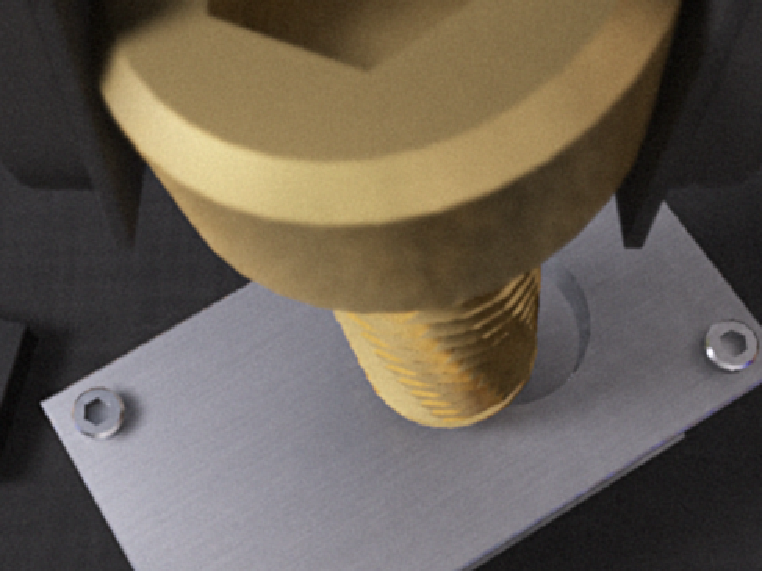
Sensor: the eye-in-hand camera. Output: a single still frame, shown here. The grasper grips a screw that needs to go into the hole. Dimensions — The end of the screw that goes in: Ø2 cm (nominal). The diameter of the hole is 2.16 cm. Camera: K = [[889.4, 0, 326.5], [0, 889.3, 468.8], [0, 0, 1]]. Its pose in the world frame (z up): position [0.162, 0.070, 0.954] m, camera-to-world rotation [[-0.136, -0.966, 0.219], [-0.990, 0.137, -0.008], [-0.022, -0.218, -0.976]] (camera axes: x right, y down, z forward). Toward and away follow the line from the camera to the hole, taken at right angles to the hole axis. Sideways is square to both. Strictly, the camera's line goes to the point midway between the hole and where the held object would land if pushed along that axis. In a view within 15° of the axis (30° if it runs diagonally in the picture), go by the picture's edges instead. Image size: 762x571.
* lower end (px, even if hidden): (448, 347)
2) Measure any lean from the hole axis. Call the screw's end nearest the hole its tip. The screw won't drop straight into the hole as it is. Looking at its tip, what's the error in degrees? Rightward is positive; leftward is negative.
+9°
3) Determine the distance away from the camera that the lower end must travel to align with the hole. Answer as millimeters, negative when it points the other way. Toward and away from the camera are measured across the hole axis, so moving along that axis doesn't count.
7.2
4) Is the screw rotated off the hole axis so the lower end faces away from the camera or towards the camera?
away
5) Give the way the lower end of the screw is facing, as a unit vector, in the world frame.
[-0.02, -0.18, -0.98]
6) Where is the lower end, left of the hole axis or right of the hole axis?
left
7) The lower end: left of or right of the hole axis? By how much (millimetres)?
4.5 mm left
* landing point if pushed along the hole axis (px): (444, 361)
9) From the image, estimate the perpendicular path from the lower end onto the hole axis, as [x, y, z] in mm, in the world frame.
[4.1, -7.5, 0.0]
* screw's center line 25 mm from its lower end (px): (429, 250)
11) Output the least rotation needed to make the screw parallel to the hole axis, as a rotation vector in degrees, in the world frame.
[10, -1, 0]
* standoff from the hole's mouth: 4.4 mm
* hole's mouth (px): (500, 320)
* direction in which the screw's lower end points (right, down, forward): [0.20, 0.21, 0.96]
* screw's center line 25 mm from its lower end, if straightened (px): (480, 247)
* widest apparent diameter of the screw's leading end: 160 px
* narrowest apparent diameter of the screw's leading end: 148 px
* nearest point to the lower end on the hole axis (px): (507, 306)
